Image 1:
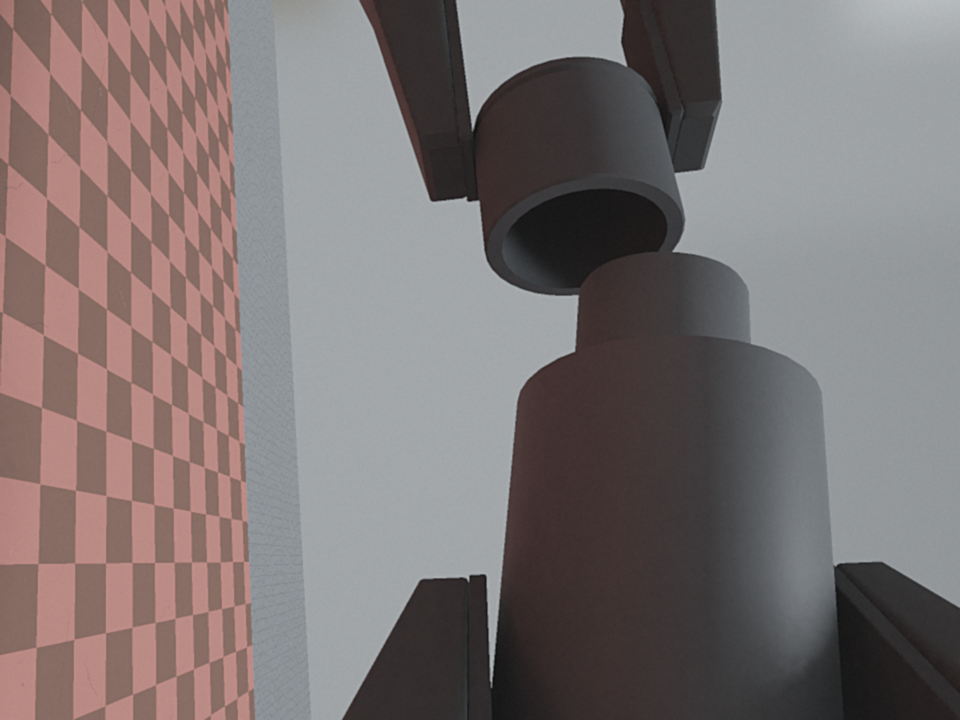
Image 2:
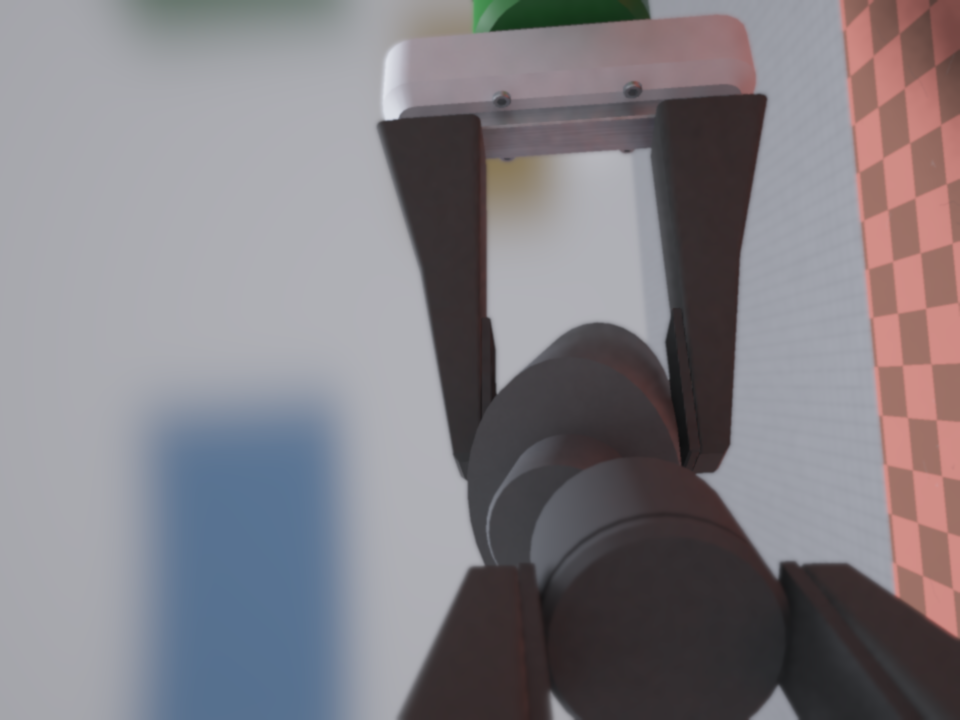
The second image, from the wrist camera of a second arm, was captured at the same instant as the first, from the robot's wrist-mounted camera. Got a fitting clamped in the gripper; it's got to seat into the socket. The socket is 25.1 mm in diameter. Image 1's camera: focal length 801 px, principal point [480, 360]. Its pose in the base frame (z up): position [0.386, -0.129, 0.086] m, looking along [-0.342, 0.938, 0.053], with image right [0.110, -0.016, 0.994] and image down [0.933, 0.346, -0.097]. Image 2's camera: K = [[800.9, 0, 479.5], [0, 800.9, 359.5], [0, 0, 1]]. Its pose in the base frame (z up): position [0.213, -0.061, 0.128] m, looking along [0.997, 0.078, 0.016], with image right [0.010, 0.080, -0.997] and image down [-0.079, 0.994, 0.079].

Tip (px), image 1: [661, 292]
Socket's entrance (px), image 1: [584, 243]
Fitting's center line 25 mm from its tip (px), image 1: [659, 455]
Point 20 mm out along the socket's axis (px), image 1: [604, 358]
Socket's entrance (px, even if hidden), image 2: [633, 553]
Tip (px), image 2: [559, 535]
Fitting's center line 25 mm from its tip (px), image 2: [575, 490]
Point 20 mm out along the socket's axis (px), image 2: [615, 501]
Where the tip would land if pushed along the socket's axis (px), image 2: [563, 562]
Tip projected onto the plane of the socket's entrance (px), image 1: [650, 241]
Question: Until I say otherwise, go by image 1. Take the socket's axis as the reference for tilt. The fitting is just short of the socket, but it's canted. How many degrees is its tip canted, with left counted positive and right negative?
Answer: -11°
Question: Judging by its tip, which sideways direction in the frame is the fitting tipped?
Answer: Right
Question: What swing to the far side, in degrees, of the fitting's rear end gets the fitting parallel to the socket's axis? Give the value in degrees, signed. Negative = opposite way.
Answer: -2
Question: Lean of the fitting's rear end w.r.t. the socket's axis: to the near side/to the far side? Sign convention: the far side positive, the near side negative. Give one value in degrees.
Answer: 2
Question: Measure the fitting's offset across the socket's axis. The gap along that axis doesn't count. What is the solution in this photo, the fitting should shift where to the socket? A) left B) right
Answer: A
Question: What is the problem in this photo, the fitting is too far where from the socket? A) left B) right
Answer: B
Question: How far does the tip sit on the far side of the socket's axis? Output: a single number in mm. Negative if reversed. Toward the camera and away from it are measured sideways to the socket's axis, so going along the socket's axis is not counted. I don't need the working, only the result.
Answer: 3
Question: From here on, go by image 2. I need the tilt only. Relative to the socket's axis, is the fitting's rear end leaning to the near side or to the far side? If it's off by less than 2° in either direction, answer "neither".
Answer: Far side
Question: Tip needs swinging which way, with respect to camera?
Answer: Away from the camera.
